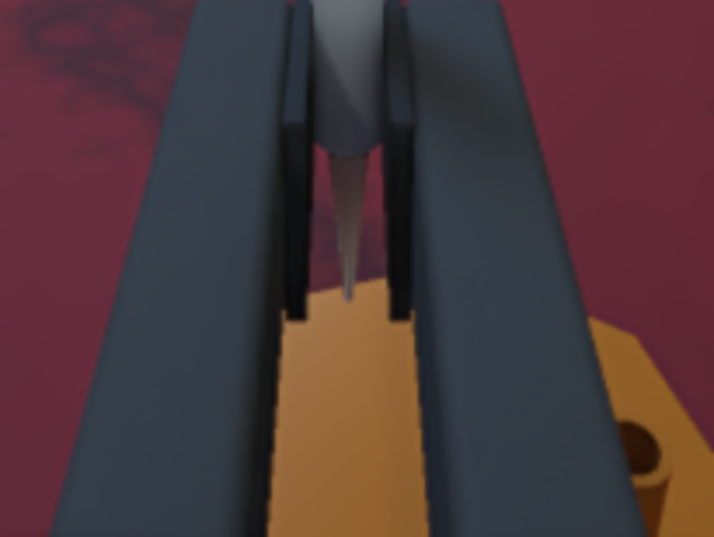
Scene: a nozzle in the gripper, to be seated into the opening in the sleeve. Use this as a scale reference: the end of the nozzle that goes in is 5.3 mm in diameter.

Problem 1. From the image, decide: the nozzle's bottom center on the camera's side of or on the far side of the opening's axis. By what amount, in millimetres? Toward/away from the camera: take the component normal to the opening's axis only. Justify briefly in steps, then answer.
Bottom at [348, 298], opening at [630, 447]
Gap along the axis ≈ 3.1 mm
Pushed straight in, it lands at [346, 318]
Its miss has a component of 61.8 px away from the camera
Scale that way ≈ 7.11 px/mm
Offset = 61.8 / 7.11 = 8.7 mm
Final answer: Far side, 8.7 mm

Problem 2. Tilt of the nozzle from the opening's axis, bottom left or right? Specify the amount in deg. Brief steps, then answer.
Bottom at [348, 298]
30 mm back along its center line: [348, 86]
If it were straight, that would be at [362, 96]
The difference has a component of 17.3 px left
At about 8.39 px/mm, that's 17.3 / 8.39 = 2.1 mm
Its tail end leans asin(2.1 / 30) = 4° that way, so its bottom points right
Final answer: Right, 4°

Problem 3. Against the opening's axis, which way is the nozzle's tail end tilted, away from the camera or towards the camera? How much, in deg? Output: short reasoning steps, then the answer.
Bottom at [348, 298]
30 mm back along its center line: [348, 86]
If it were straight, that would be at [362, 96]
The difference has a component of 7.9 px away from the camera
At about 5.37 px/mm, that's 7.9 / 5.37 = 1.5 mm
Its tail end leans asin(1.5 / 30) = 3° that way, so its bottom points towards the camera
Final answer: Away, 3°

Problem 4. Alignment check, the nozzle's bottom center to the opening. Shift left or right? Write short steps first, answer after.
Bottom at [348, 298], opening at [630, 447]
Gap along the axis ≈ 3.1 mm
Pushed straight in, it lands at [346, 318]
Its miss has a component of 297.7 px left
Scale that way ≈ 8.54 px/mm
Offset = 297.7 / 8.54 = 34.9 mm
Final answer: Right
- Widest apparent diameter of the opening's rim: 67 px
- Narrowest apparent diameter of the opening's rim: 49 px
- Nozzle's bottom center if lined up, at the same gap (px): [634, 426]
